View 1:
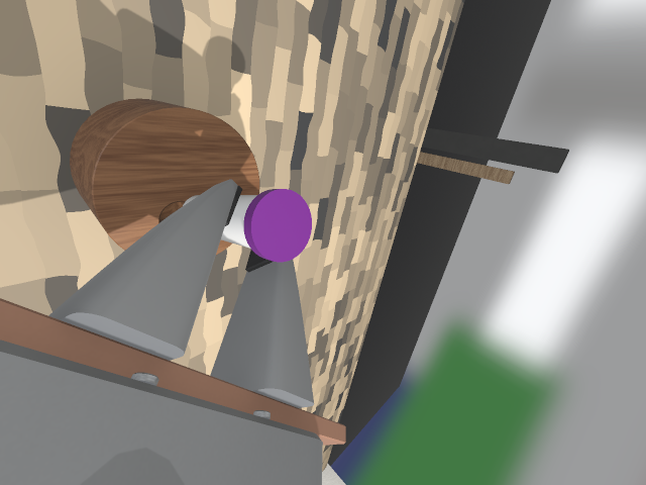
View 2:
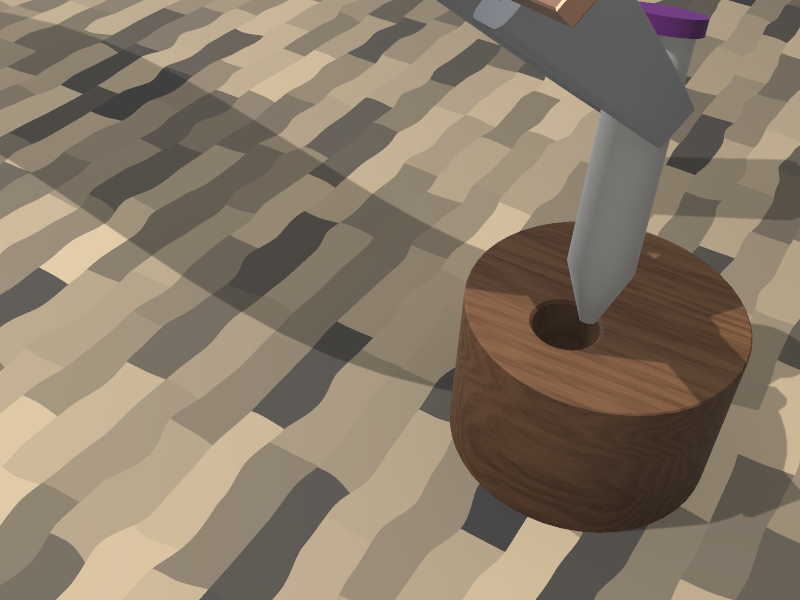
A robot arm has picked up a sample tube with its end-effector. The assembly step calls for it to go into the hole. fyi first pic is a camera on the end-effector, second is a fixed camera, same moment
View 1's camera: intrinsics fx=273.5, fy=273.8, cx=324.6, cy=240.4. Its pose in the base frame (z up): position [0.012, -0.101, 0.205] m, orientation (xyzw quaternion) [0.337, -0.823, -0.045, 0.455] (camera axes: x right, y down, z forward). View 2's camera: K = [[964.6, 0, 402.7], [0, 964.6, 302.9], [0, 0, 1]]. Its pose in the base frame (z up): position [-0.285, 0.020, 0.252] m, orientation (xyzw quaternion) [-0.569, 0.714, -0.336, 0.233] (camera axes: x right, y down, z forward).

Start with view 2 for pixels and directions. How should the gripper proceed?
Swing the sample tube's back end 17° nearer to the camera, pivoting on its tip. Move the sample tube 6 mm to the left and 3 mm nearer to the camera. Then slide it straight in.
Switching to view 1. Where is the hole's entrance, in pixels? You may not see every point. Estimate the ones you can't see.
(180,220)
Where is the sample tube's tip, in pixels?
(190,212)
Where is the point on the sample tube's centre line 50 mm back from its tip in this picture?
(225,217)
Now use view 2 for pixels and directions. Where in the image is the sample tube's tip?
(587,320)
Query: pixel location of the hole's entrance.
(566,324)
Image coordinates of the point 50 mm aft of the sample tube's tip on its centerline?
(623,173)
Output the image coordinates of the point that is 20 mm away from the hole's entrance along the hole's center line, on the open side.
(576,277)
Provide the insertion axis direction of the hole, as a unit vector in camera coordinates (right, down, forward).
[-0.05, 0.74, 0.67]
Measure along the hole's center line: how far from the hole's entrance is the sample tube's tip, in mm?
1 mm
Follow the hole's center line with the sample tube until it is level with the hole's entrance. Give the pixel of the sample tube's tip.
(587,322)
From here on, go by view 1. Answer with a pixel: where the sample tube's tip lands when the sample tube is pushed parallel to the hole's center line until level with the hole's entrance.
(189,212)
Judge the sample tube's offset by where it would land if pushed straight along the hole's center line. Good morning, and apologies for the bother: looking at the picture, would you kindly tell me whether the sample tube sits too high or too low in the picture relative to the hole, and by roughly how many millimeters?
Too high, by 3 mm
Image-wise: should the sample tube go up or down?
Down
